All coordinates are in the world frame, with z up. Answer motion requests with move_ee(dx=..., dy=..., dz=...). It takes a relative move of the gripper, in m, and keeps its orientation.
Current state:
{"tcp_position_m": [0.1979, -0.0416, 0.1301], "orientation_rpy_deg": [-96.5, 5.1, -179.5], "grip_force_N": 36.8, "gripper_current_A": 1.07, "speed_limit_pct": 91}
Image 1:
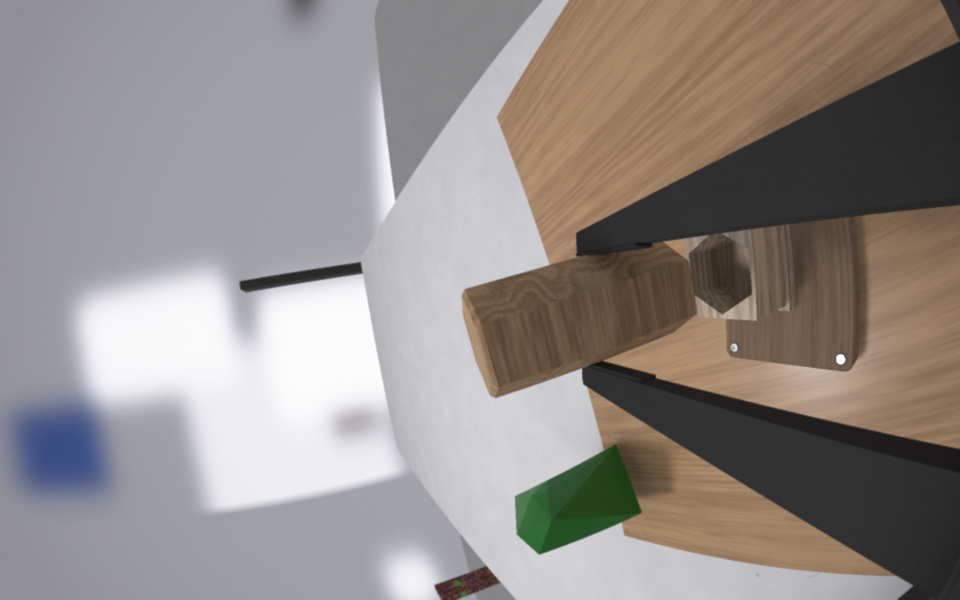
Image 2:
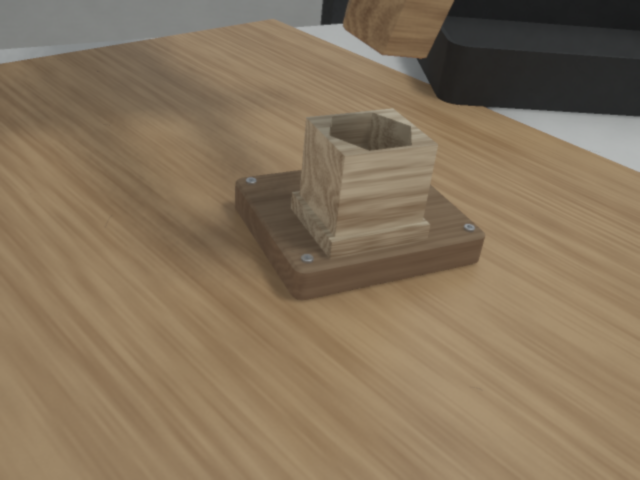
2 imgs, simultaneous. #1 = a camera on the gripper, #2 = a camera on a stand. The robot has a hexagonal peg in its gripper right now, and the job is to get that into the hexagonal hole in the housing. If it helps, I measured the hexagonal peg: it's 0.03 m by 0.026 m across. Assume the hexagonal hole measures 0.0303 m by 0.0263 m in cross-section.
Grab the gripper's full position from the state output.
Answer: [0.1979, -0.0416, 0.1301]
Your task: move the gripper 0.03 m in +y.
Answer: move_ee(dx=0.0000, dy=0.0300, dz=0.0000)
